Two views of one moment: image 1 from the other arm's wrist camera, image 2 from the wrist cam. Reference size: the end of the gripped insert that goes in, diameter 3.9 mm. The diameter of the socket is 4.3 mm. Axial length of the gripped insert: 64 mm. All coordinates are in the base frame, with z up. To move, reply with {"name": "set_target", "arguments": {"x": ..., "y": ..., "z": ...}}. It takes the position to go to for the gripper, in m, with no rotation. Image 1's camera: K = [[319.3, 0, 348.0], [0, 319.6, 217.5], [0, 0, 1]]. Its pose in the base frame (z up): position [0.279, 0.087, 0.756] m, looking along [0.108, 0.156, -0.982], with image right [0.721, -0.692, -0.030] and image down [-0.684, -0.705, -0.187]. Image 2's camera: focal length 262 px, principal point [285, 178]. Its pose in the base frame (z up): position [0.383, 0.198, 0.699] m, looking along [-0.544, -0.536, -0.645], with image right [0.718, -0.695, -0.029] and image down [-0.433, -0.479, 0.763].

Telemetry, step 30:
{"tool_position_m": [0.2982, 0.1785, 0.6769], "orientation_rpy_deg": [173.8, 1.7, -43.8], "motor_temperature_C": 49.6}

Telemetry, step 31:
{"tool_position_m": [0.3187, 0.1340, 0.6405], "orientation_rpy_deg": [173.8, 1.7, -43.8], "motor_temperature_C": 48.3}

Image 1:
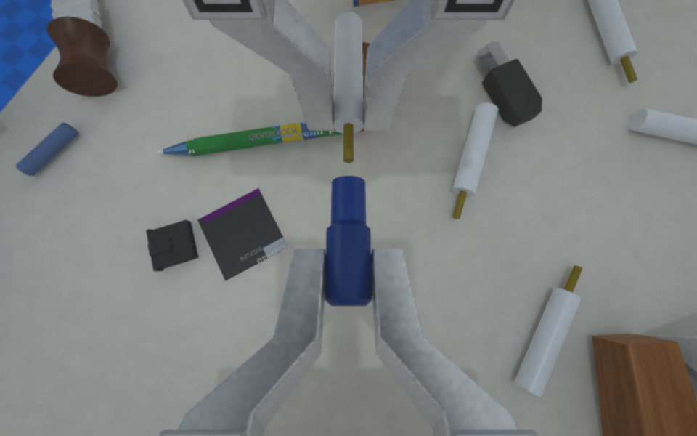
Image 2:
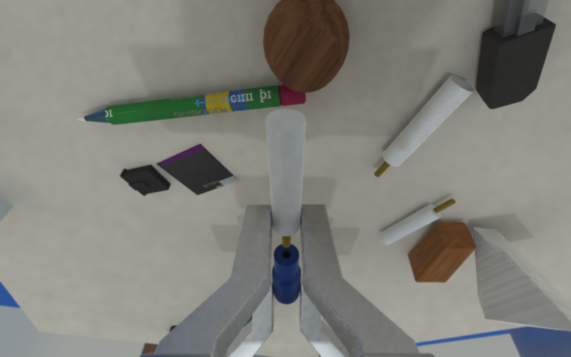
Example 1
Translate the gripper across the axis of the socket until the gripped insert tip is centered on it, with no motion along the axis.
{"name": "set_target", "arguments": {"x": 0.3187, "y": 0.1340, "z": 0.6405}}
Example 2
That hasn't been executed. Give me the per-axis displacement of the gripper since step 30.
[0.0205, -0.0445, -0.0364]
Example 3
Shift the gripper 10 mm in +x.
{"name": "set_target", "arguments": {"x": 0.3287, "y": 0.1340, "z": 0.6405}}
